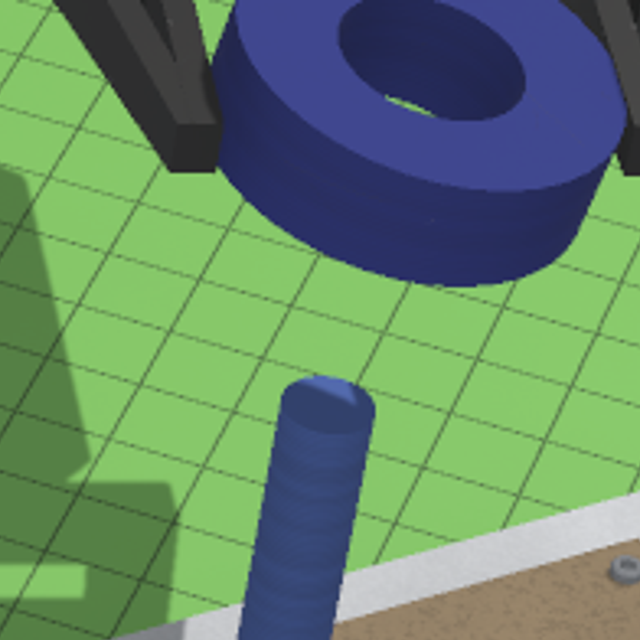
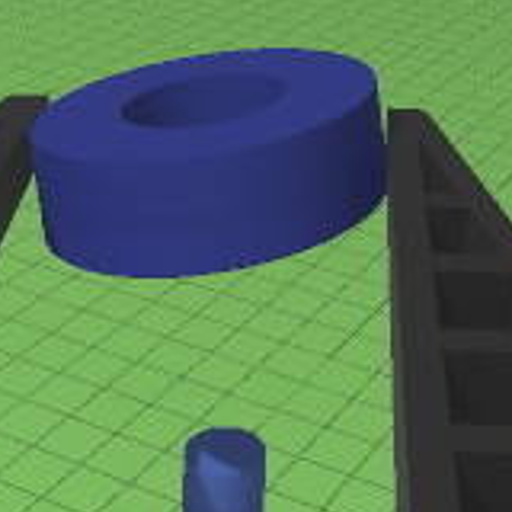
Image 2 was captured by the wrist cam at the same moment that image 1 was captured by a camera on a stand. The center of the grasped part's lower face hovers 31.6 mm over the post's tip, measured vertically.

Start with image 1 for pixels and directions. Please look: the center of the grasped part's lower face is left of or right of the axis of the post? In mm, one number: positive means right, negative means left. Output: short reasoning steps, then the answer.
Bottom at [390, 155], post at [328, 405]
Gap along the axis ≈ 31.6 mm
Pushed straight on, it lands at [342, 404]
Its miss has a component of 13.5 px right
Scale that way ≈ 9.69 px/mm
Offset = 13.5 / 9.69 = 1.4 mm
=> +1.4
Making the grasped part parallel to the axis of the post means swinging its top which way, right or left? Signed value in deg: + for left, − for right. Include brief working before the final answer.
Bottom at [390, 155]
10 mm back along its center line: [422, 78]
If it were straight, that would be at [406, 73]
The difference has a component of 17.3 px right
At about 10.13 px/mm, that's 17.3 / 10.13 = 1.7 mm
Its top leans asin(1.7 / 10) = 10° that way, so its bottom points left
=> +10
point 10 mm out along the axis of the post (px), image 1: [343, 328]
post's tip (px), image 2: [224, 450]
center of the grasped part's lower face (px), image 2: [218, 203]
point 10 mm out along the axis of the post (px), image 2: [226, 374]
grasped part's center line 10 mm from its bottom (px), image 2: [207, 121]
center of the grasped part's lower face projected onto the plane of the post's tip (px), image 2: [212, 450]
